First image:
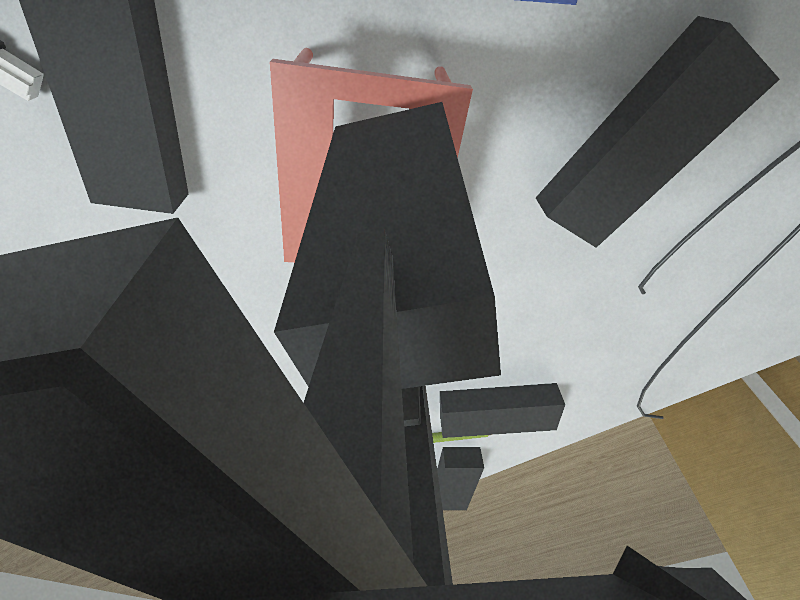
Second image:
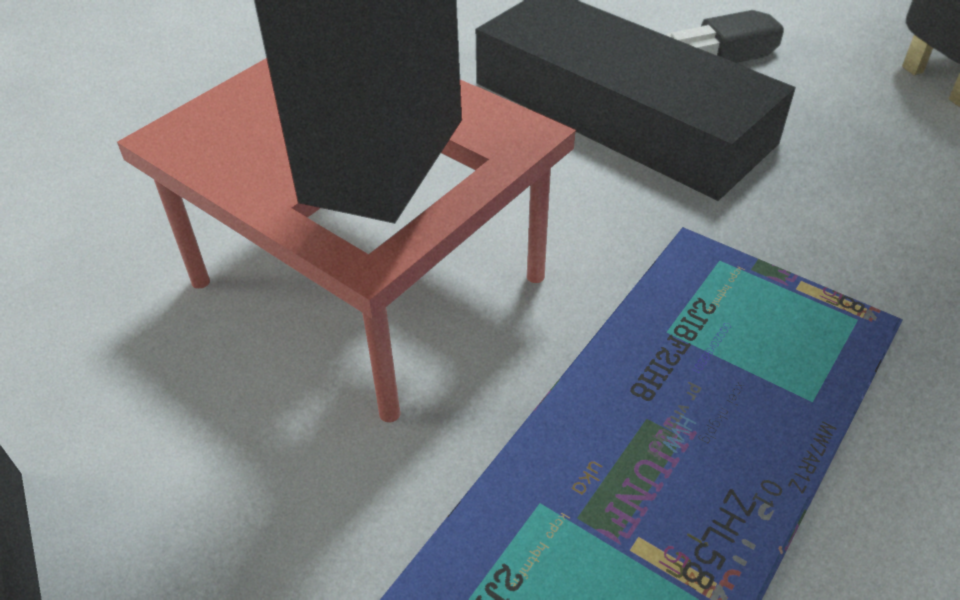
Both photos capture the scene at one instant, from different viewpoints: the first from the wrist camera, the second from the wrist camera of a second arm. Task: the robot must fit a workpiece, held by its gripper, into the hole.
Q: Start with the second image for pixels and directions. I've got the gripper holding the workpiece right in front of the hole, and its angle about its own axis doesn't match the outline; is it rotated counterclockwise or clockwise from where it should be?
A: It's rotated 20° counterclockwise from where it should be.
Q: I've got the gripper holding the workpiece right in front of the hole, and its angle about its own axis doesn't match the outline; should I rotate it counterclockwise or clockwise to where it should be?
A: Rotate it 20° clockwise.
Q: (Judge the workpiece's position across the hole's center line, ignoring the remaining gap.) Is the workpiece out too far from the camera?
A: No
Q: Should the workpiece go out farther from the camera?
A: Yes
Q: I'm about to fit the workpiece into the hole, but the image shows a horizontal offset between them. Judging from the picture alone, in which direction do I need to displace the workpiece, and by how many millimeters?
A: Right, 1.3 mm.
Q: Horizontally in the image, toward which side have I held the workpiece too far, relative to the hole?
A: The left.
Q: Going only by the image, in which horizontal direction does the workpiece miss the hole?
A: Leftward
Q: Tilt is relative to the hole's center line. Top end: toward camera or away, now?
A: away
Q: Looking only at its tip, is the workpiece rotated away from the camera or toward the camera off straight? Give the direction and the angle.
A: Toward the camera, 2°
